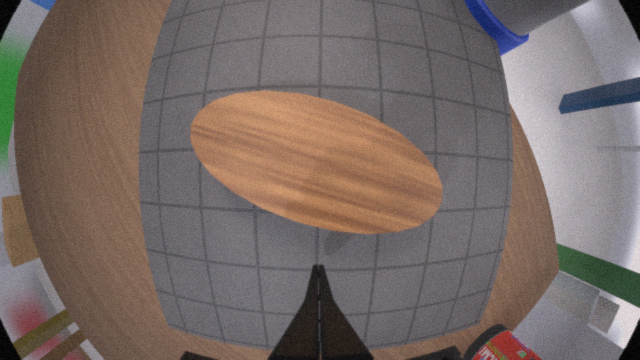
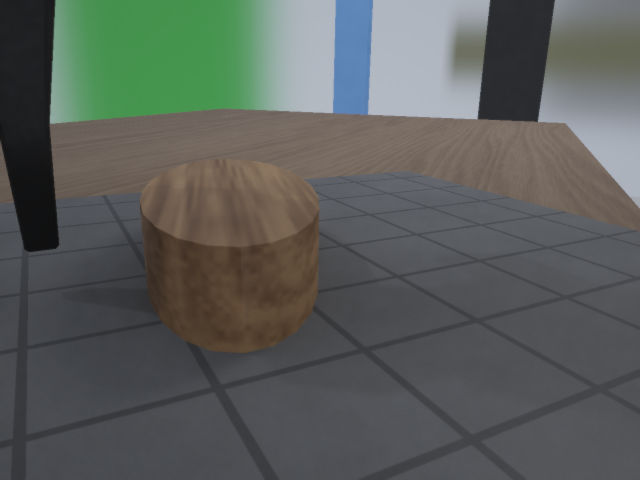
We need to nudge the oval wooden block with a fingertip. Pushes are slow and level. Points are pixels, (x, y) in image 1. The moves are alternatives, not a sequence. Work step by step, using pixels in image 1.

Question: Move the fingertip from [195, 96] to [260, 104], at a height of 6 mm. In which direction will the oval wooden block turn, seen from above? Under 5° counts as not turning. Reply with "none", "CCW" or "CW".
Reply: Center of mass: [316, 162]
Looking along the push, its line passes 31 mm left of the center of mass.
The fingertip meets that side 67° from head-on, so it slides along it, and the force ends up near the center of mass.
Answer: none

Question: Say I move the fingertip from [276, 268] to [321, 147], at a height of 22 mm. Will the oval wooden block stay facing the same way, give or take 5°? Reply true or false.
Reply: Center of mass: [316, 162]
The line of the push goes through the center of mass.
That leaves almost no lever to turn it.
Answer: true
